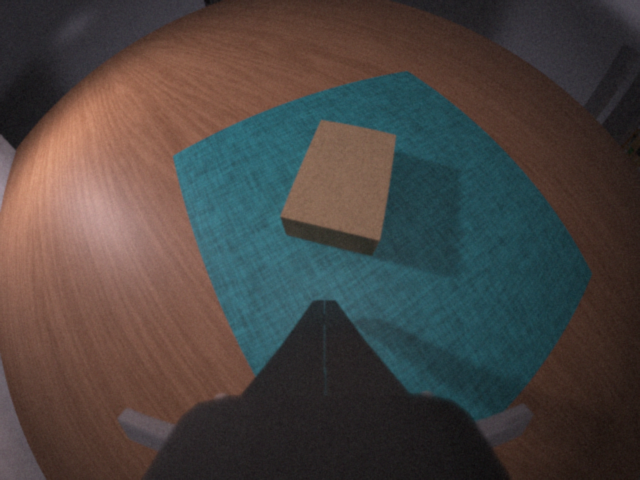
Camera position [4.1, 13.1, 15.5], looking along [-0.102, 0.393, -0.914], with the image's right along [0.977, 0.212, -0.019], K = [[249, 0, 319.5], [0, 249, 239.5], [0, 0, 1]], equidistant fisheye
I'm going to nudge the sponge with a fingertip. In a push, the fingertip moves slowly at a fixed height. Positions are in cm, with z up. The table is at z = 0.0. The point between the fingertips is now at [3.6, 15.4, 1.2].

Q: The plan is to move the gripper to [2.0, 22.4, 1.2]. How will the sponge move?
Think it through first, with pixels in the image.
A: The push goes from [324, 302] to [323, 197].
In the image, it goes mostly up.
The center of mass is at [345, 180].
The push's line passes left of the center of mass.
Pushing up, left of the center of mass, turns it clockwise.
Answer: It slides, and turns clockwise by about 10° (seen from above).

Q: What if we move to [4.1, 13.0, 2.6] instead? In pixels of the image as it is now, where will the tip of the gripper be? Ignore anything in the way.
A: [323, 345]
